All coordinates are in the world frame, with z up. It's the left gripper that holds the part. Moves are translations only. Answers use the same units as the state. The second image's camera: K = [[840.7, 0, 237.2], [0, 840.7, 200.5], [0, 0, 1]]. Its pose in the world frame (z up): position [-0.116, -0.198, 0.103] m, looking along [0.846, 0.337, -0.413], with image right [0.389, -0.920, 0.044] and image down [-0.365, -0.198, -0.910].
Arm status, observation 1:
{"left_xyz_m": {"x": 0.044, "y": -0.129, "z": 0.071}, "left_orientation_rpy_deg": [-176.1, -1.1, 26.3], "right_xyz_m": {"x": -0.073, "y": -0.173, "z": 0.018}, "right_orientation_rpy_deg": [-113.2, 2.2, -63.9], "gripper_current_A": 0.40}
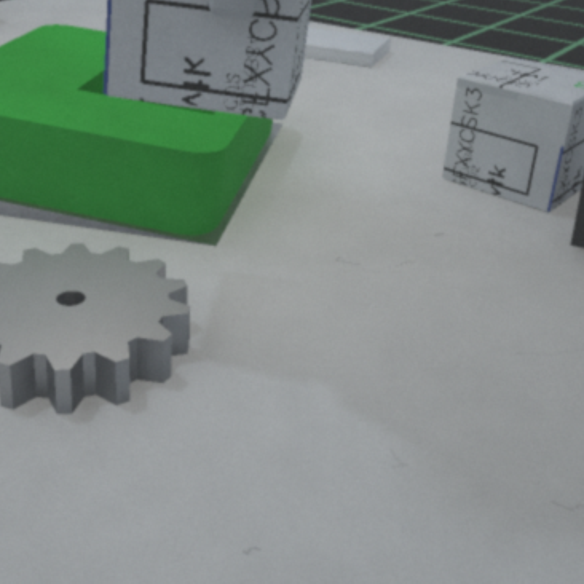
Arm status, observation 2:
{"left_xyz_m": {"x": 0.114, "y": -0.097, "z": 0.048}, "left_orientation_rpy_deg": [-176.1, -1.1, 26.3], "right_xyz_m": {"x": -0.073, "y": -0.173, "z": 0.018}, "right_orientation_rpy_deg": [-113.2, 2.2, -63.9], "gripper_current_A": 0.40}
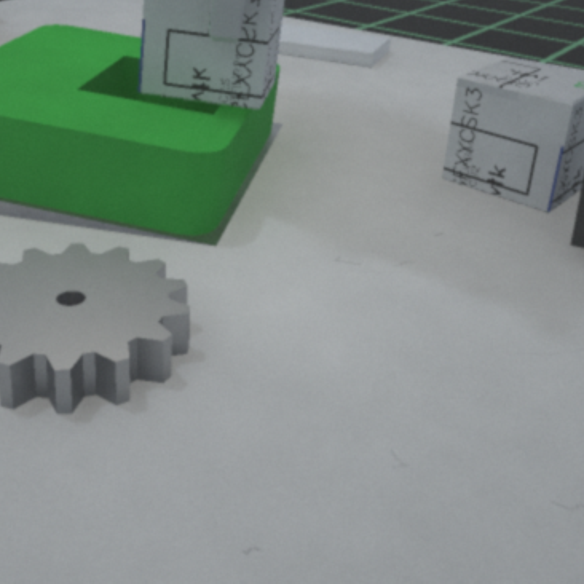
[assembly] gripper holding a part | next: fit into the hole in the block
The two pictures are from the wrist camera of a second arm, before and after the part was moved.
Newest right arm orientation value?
[-113.2, 2.2, -63.9]
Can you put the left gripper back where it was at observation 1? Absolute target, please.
{"x": 0.044, "y": -0.129, "z": 0.071}
